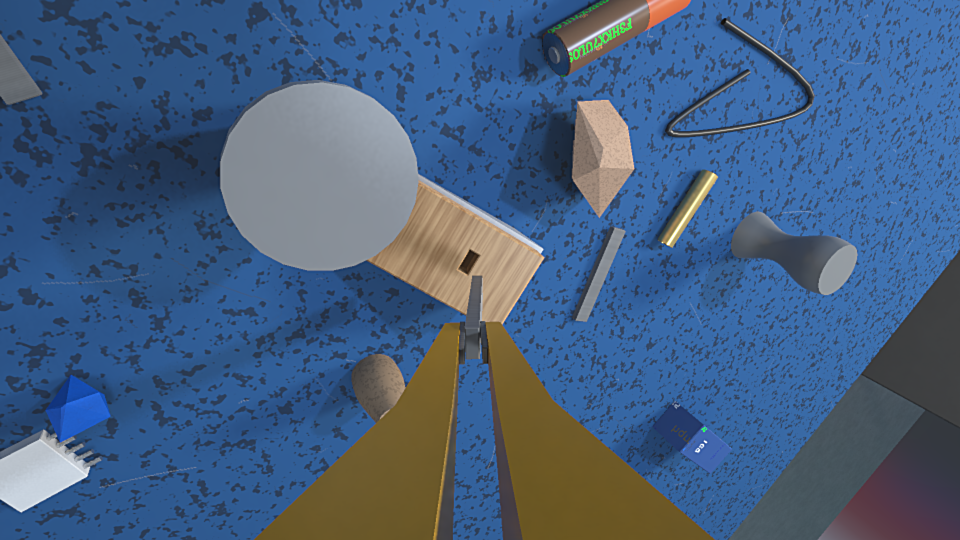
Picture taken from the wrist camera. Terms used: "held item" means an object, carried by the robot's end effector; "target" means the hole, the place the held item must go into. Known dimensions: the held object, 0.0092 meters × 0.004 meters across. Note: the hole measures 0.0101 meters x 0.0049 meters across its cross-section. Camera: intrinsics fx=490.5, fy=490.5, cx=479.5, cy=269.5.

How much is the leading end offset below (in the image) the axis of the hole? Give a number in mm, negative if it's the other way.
5.0
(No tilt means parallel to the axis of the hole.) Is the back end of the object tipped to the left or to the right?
left
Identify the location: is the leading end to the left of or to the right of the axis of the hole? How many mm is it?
2.4 mm right
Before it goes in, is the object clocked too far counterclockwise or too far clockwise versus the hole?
counterclockwise
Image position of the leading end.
[477, 286]
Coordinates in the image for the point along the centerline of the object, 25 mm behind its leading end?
[475, 304]
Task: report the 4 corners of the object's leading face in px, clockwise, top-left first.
[472, 275], [482, 275], [482, 297], [472, 297]
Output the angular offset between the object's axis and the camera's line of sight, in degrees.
15
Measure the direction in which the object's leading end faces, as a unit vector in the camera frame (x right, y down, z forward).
[0.02, -0.22, 0.98]
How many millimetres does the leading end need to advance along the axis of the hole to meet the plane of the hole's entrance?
Hard to tell when looking along the axis: probably 3 to 26 mm. A side view would settle it.
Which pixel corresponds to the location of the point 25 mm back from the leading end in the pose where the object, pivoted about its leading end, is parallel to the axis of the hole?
[482, 305]
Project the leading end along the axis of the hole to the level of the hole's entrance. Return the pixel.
[474, 273]
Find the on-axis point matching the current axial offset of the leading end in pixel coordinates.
[471, 274]
